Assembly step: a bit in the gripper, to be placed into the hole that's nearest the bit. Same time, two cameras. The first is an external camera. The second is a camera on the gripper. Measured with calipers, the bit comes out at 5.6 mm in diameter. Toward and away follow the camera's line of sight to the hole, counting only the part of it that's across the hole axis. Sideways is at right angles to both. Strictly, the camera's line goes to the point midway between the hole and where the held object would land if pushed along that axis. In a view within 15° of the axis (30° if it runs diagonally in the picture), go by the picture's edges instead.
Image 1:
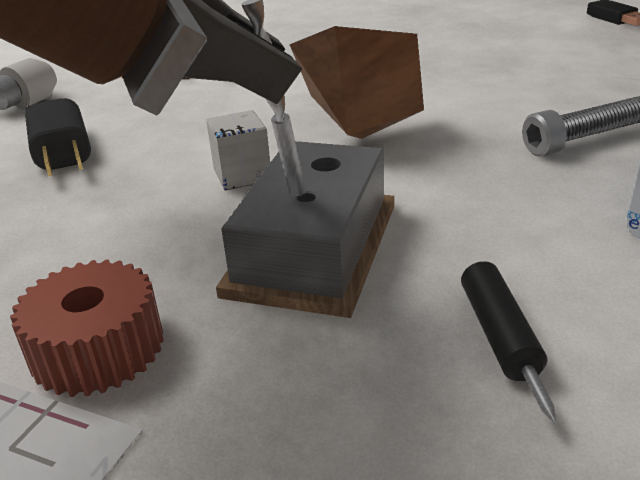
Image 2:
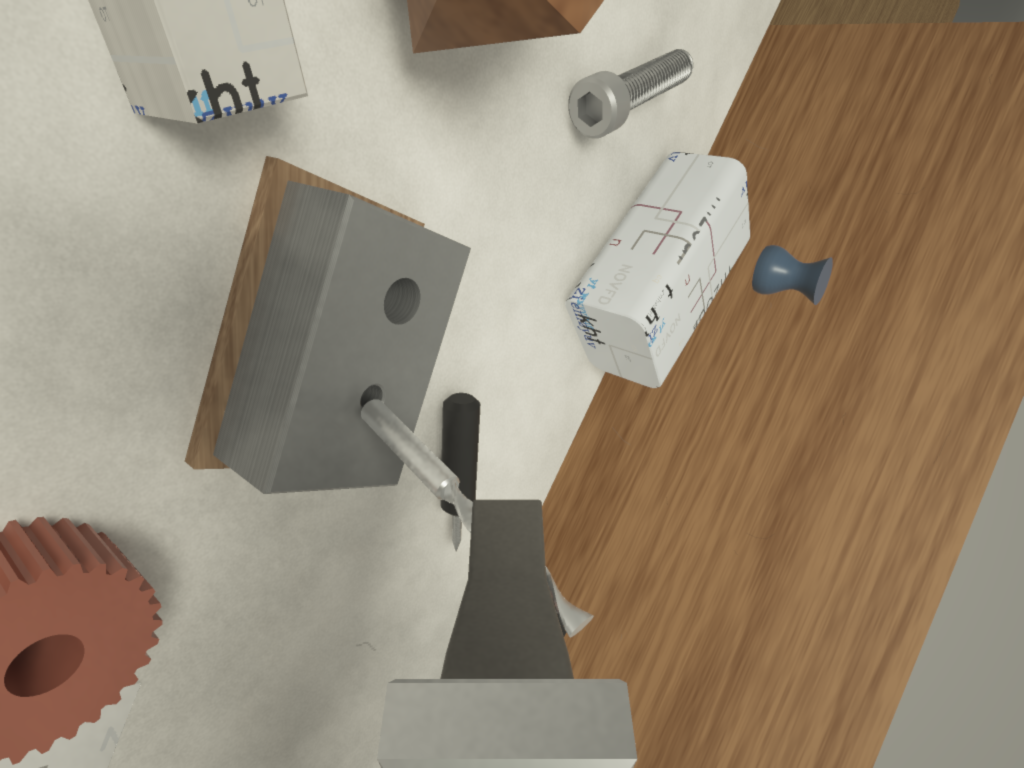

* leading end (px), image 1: (298, 191)
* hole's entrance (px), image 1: (306, 196)
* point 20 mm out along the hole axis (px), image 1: (302, 140)
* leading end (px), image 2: (370, 408)
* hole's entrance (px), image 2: (373, 398)
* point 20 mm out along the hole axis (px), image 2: (434, 430)
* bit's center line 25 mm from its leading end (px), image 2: (435, 475)
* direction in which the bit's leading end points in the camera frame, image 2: [-0.65, -0.52, 0.56]
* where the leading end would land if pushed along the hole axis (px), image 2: (363, 404)
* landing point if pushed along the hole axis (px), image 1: (298, 198)

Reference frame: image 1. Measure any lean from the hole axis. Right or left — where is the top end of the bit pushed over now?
It is pushed over to the left.

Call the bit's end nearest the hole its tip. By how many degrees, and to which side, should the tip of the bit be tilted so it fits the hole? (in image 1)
7° to the left

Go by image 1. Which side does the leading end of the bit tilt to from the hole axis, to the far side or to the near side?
far side

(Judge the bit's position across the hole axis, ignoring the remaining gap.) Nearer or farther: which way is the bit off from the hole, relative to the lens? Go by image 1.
Nearer

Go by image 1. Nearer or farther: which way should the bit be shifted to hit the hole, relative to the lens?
Farther
